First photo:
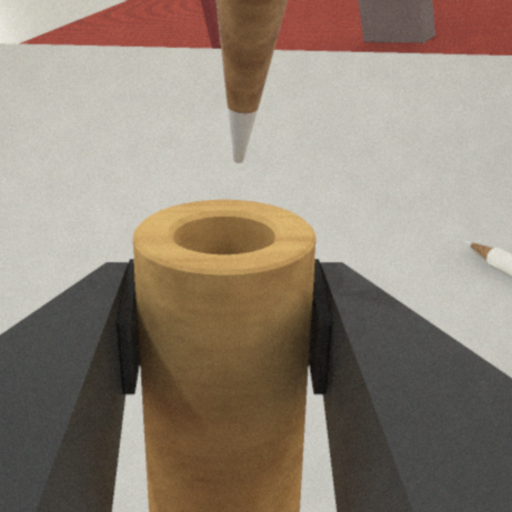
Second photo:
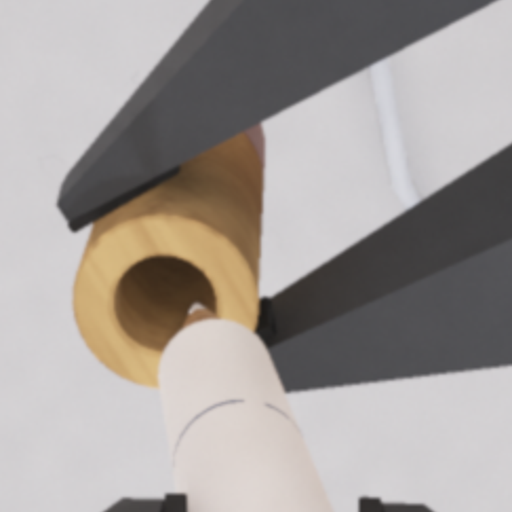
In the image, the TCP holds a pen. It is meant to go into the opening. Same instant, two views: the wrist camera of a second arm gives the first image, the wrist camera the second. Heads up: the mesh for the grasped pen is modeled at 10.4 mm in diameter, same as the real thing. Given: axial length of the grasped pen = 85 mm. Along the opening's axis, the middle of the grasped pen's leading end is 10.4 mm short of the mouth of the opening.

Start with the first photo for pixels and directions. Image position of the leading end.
[238, 160]
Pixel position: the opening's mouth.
[224, 231]
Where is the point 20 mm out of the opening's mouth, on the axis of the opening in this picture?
[224, 56]
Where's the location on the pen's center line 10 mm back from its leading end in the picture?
[245, 68]
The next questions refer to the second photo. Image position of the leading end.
[196, 308]
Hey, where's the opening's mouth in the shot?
[165, 306]
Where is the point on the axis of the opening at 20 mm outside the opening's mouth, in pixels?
[150, 381]
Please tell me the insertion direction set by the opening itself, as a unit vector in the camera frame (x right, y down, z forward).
[0.01, -0.50, 0.86]
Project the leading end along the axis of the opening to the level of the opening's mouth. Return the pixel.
[201, 272]
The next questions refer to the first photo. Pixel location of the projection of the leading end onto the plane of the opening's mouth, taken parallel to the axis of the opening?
[237, 251]
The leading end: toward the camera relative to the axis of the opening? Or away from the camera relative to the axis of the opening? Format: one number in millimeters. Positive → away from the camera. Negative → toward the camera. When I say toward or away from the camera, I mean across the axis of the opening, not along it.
-6
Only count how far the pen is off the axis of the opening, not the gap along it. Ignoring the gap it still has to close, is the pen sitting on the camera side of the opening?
Yes
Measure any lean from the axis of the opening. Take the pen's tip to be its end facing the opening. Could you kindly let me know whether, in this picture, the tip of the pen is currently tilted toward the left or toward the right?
The tip is tilted toward the left.
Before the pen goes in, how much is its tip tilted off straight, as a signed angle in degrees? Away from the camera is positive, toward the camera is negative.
+10°
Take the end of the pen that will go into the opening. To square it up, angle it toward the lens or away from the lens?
Toward the lens
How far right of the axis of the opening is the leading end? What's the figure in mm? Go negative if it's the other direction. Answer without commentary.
+2
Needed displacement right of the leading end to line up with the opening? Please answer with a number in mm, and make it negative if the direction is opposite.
-2
